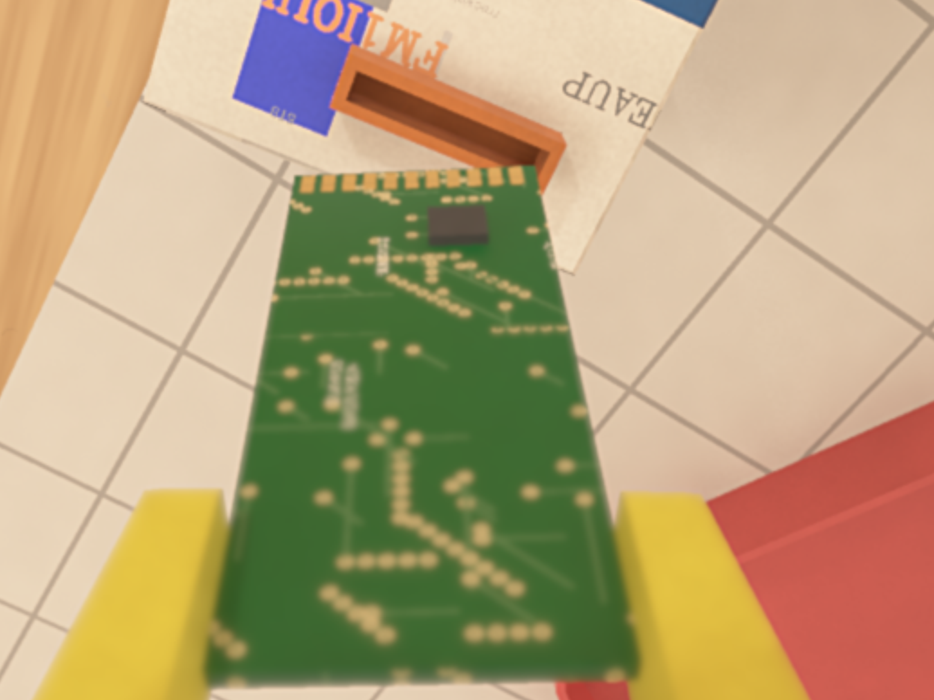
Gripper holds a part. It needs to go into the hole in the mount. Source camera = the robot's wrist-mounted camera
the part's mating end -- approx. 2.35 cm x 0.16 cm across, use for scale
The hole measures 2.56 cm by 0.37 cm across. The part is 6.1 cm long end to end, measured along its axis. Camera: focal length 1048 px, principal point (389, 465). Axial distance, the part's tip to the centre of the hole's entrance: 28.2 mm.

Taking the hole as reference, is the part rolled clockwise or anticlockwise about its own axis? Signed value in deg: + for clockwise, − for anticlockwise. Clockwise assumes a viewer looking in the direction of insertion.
-24

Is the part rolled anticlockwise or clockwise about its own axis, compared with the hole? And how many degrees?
24° anticlockwise

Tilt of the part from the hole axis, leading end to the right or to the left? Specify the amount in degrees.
1° left

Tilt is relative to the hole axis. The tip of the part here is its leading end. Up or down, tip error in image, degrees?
Up 9°

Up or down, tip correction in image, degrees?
Down 9°

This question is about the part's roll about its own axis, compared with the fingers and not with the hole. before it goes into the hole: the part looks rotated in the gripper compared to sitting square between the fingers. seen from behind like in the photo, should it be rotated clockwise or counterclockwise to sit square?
clockwise

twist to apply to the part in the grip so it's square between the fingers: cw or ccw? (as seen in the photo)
cw

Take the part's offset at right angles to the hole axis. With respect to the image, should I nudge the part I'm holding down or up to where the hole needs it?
down

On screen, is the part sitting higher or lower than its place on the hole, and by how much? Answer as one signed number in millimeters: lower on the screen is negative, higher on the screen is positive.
+2.0 mm

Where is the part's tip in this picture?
(414, 177)

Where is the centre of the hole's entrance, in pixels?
(449, 126)

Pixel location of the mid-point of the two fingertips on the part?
(420, 520)

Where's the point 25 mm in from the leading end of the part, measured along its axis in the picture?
(416, 314)

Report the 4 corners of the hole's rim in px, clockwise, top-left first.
(356, 70), (550, 152), (537, 180), (345, 100)

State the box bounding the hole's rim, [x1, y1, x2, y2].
[345, 70, 550, 180]

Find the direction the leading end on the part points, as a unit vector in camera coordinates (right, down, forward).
[0.01, -0.65, 0.76]

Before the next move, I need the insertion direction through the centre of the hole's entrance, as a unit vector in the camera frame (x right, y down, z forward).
[0.02, -0.52, 0.85]

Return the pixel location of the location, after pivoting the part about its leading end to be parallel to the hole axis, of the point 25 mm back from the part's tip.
(413, 270)

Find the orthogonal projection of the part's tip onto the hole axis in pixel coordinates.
(456, 197)

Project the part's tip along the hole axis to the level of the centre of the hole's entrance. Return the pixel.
(415, 109)
